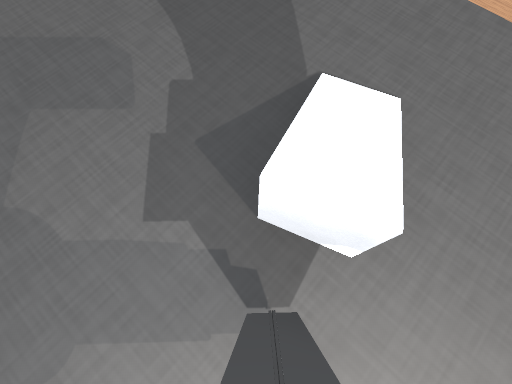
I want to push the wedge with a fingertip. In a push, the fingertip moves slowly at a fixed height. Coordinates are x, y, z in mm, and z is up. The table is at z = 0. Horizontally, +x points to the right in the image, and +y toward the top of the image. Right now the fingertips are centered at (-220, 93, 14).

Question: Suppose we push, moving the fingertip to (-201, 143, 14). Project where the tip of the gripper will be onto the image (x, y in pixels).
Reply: (314, 199)

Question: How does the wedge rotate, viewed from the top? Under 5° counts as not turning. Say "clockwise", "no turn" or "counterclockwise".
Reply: no turn
